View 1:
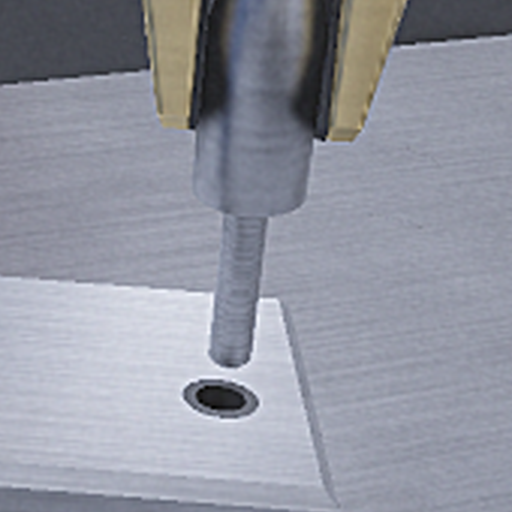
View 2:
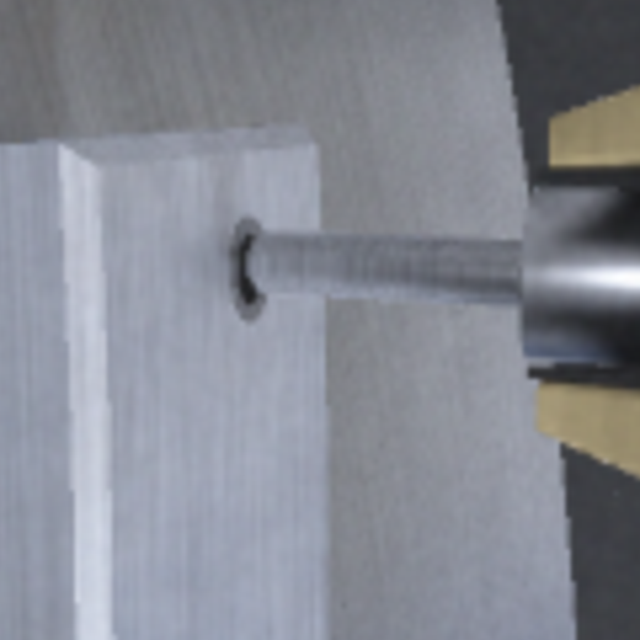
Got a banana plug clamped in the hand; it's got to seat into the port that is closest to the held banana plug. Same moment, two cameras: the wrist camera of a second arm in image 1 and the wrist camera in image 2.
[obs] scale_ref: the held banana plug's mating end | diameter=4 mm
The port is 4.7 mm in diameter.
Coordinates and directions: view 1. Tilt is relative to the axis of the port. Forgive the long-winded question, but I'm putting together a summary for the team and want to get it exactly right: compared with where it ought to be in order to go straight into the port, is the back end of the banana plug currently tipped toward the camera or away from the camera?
Toward

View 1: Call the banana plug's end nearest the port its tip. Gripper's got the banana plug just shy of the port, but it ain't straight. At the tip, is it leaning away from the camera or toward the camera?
Away

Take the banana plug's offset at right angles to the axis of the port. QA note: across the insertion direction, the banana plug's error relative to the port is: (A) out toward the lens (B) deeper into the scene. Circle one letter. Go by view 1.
B

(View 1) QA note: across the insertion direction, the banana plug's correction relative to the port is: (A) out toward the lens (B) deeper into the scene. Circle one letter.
A

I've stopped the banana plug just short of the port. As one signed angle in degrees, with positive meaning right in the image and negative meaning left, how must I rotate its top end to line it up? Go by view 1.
3°

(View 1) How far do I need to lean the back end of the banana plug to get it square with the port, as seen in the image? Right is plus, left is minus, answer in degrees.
3°
